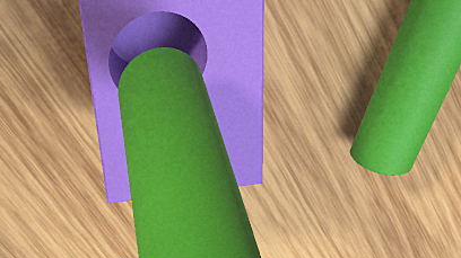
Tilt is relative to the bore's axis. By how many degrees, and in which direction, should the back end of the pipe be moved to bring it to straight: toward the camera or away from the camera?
1.9°, away from the camera
